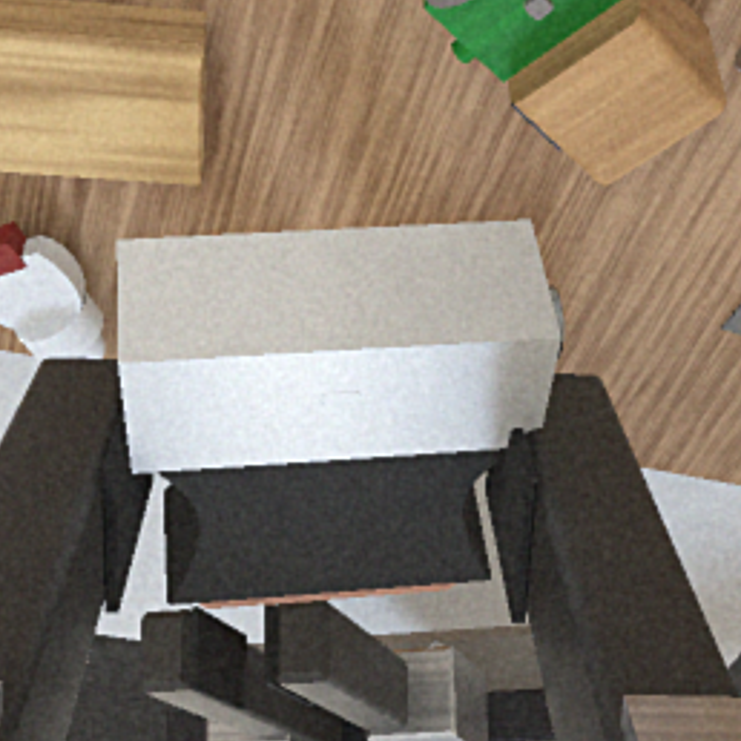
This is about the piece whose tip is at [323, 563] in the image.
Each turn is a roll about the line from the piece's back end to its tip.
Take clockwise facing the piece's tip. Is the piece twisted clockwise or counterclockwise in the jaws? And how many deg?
Clockwise, 7°
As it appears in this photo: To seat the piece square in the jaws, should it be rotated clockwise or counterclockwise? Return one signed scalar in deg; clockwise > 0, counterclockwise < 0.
+7
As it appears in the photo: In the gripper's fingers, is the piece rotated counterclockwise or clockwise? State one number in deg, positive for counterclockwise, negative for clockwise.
+7
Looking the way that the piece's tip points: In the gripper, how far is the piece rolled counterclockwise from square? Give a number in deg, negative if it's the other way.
+7
